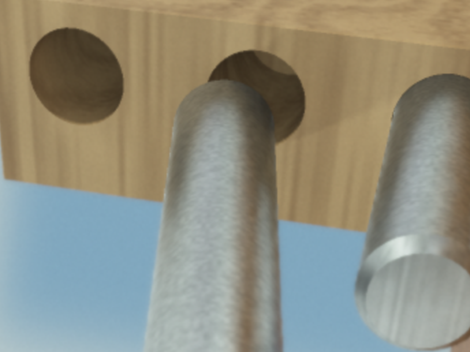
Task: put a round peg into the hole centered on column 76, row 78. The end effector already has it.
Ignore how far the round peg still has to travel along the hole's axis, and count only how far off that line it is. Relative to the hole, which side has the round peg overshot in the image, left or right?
Right
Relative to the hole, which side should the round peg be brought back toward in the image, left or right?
Left
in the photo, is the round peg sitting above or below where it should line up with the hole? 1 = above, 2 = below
2
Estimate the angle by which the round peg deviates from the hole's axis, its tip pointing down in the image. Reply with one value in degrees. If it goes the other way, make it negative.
-2
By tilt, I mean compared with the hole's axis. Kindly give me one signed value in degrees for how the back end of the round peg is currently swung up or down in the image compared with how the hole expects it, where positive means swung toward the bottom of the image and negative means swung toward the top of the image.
+2°
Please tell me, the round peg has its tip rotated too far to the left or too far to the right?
Too far to the left.
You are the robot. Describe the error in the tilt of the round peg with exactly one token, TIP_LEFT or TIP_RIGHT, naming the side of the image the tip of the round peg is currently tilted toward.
TIP_LEFT
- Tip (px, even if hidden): (224, 124)
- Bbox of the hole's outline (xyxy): [29, 27, 123, 125]
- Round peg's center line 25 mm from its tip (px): (221, 183)
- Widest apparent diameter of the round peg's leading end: 80 px
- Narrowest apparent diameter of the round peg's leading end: 75 px
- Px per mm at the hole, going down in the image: 4.8
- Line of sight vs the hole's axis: 29°
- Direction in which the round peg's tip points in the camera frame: [0.03, -0.65, 0.76]
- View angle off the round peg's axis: 25°
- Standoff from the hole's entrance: 3.4 mm
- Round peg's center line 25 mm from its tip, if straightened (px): (194, 178)
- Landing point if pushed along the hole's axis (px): (227, 117)
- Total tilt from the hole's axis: 11°
